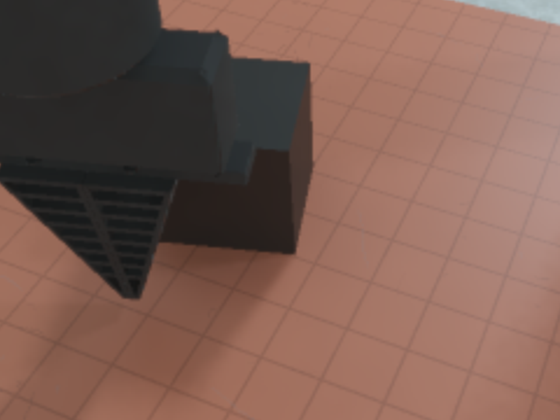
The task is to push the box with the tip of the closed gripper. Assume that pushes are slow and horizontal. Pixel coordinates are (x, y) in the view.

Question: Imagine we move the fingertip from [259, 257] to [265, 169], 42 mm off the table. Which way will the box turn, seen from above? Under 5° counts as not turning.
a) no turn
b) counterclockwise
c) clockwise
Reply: b
